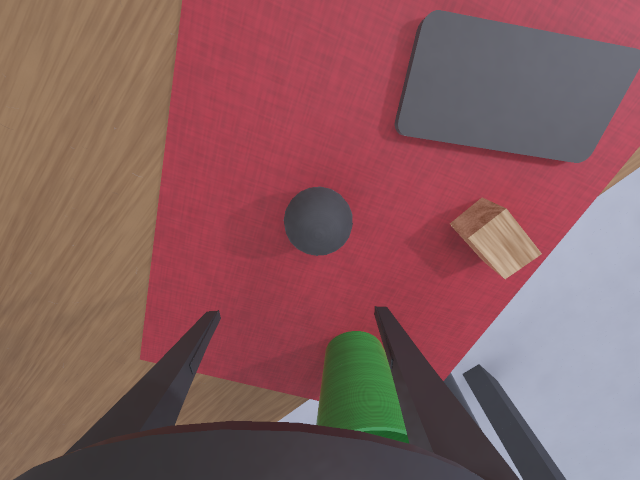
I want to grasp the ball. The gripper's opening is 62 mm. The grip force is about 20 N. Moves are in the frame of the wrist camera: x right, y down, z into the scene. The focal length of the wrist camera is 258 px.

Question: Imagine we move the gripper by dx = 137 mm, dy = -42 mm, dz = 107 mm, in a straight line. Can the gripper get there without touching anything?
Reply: No.
